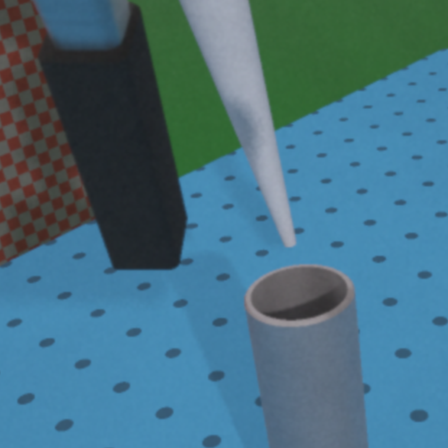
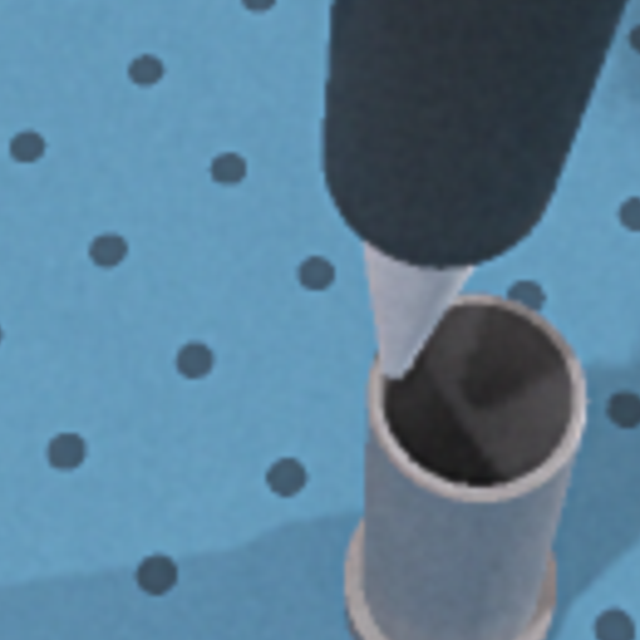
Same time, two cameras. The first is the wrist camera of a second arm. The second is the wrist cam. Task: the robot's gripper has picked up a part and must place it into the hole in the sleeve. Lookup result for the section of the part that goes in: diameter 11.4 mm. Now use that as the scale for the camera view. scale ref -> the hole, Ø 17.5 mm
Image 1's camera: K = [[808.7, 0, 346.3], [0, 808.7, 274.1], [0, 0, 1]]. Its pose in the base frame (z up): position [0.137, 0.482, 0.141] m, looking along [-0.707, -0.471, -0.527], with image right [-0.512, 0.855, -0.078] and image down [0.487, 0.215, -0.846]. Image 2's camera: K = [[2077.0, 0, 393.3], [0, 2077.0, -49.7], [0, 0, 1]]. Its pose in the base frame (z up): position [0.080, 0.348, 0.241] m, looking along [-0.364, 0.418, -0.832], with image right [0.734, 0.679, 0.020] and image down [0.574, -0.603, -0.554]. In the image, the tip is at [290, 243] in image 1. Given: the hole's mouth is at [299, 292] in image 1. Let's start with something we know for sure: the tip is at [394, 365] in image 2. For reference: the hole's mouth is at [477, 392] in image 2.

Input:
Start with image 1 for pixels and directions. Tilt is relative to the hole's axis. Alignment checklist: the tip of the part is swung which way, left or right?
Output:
right
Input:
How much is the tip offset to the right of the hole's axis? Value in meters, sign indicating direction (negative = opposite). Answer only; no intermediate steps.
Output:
-0.0005
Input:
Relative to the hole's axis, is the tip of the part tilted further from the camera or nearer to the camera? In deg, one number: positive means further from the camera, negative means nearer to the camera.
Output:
3
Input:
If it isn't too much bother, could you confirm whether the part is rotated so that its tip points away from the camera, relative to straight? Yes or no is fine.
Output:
Yes
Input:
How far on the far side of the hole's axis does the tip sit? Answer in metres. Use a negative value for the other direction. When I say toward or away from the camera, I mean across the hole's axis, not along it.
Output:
0.0076
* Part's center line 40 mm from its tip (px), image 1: [224, 32]
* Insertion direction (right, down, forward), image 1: [0.08, 0.85, 0.53]
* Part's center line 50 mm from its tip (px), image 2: [435, 179]
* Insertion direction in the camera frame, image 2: [-0.02, 0.55, 0.83]
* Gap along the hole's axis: 0.0058 m
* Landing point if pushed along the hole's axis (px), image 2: [393, 390]
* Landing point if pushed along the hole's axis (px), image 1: [293, 270]
